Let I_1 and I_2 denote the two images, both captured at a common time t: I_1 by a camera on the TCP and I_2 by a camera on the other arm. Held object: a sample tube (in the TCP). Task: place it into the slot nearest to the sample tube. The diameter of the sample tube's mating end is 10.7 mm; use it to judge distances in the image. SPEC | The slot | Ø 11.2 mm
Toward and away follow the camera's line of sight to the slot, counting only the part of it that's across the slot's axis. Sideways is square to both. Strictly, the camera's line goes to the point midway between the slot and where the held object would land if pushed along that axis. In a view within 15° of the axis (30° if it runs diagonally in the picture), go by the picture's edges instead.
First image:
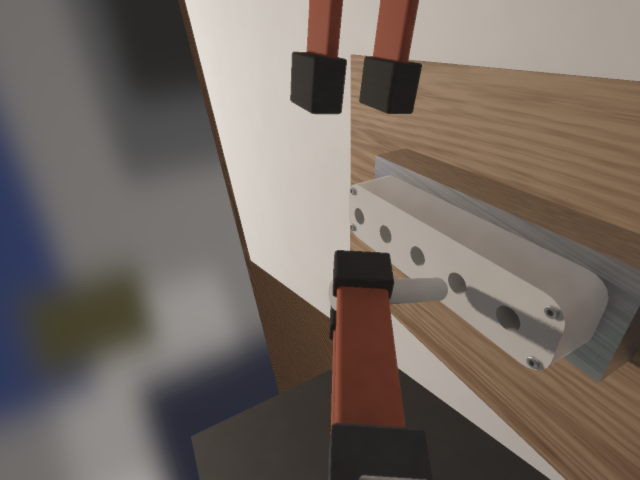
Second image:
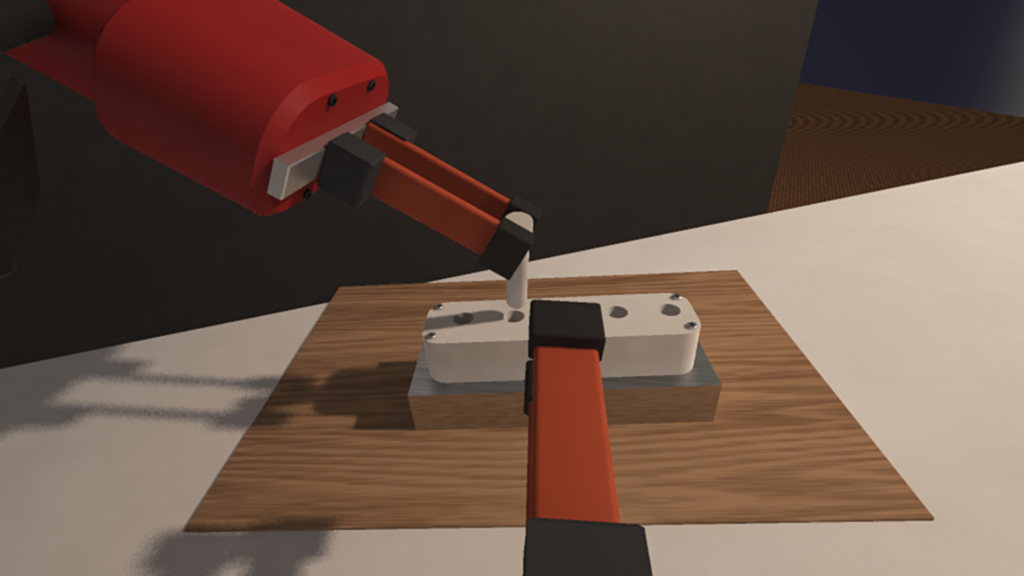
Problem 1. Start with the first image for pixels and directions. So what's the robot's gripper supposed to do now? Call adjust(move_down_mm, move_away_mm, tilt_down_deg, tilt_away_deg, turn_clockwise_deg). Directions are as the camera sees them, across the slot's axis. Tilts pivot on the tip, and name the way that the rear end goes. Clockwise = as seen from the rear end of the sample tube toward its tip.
adjust(0.9, -1.7, 15, 11, 0)
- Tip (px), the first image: (439, 289)
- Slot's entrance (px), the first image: (457, 283)
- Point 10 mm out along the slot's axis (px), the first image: (440, 290)
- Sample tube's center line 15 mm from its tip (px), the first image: (415, 290)
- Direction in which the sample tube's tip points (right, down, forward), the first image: [0.88, 0.03, 0.47]
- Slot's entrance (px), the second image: (514, 316)
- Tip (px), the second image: (516, 301)
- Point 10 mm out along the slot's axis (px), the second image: (512, 300)
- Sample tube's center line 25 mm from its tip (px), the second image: (517, 269)
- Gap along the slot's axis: 9 mm
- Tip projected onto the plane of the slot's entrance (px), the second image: (517, 315)
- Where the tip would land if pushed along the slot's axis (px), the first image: (453, 282)

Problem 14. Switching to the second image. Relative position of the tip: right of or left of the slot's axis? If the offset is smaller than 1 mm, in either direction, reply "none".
Right
